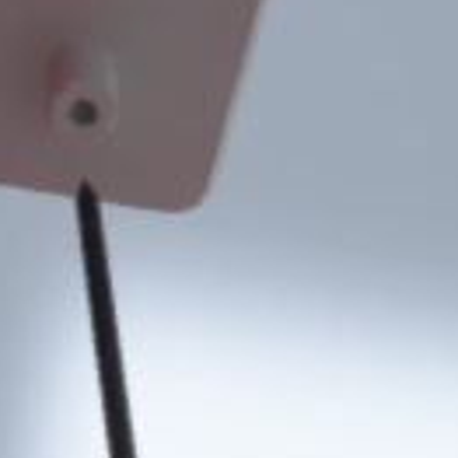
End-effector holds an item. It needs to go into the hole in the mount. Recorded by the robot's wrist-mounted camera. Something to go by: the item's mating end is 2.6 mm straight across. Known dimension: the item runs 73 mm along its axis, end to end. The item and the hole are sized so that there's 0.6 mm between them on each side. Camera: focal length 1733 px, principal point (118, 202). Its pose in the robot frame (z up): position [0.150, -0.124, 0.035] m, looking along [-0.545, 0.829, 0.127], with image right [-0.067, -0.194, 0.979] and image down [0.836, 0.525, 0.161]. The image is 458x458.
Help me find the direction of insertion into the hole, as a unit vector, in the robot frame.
[-0.91, 0.41, 0.00]

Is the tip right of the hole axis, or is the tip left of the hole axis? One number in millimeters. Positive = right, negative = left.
0

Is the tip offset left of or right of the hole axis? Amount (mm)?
0 mm
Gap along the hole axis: 19 mm
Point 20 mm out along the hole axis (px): (82, 206)

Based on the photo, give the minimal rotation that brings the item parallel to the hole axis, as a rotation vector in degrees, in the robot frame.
[2, 4, -1]

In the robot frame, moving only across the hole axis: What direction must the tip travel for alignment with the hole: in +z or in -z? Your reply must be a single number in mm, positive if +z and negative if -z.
0
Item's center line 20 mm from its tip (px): (100, 293)
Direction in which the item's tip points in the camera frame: [-0.10, -0.58, 0.81]

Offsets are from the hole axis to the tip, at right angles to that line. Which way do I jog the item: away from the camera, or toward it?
away

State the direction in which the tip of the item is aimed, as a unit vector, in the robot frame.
[-0.92, 0.39, -0.08]
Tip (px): (84, 180)

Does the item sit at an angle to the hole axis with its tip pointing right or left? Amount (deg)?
Left, 4°

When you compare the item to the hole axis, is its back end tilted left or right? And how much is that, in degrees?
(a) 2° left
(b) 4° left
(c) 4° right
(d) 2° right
c
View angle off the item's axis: 35°
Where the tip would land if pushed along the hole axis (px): (84, 94)

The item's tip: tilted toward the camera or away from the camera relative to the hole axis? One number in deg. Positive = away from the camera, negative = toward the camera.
-2

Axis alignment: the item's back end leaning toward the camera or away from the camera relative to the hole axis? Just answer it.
Away
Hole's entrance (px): (82, 114)
